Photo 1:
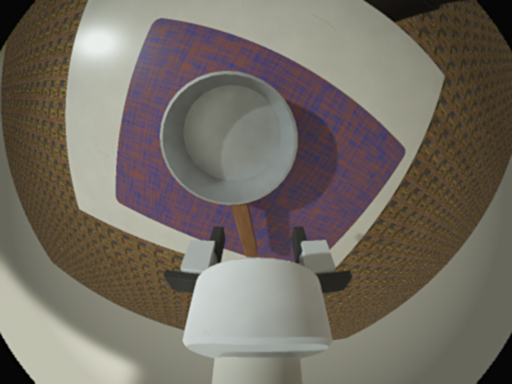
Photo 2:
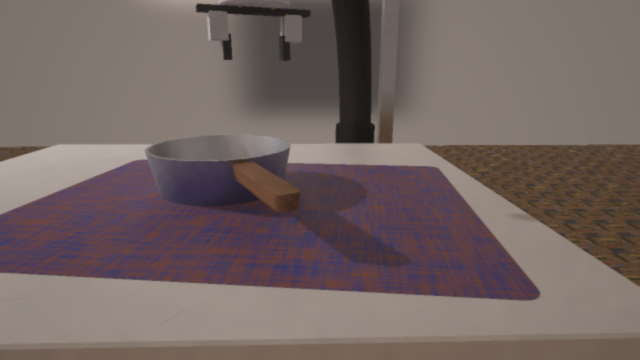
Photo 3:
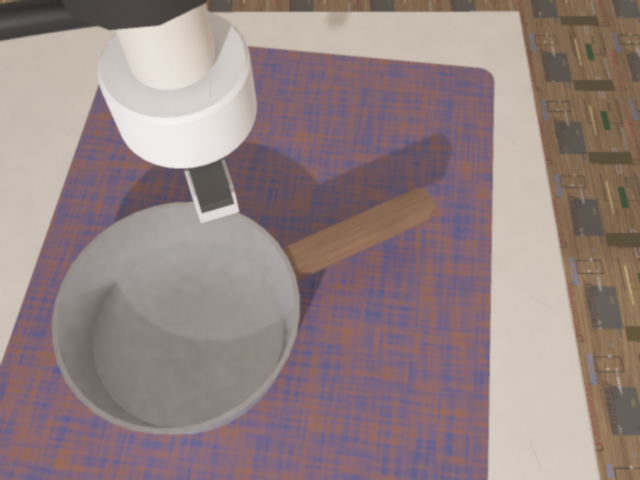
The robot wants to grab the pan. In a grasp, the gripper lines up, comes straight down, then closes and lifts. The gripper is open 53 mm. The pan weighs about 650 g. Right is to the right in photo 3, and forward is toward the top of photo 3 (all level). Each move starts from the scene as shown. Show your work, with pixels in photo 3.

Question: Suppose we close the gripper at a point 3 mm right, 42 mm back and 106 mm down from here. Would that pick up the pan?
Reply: Open fingertips: (217, 269) and (237, 336)
Their height above the table: 42 mm
Way in: clear.
Between the pads: nothing. They close 33 mm to the side of it.
Answer: No

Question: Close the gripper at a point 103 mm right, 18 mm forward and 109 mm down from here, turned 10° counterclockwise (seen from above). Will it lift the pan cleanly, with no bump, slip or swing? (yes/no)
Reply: Open fingertips: (350, 200) and (387, 255)
Their height above the table: 39 mm
Way in: clear.
The fingers overlap it by 8 mm from their tips.
Width at the pads: 21 mm
Once gripped, the pads press on it head-on.
Weight: about 650 g
Center of mass: (194, 321), 143 mm horizontally from the middle of where it's gripped
That's more twist than the pads can resist.
Answer: no
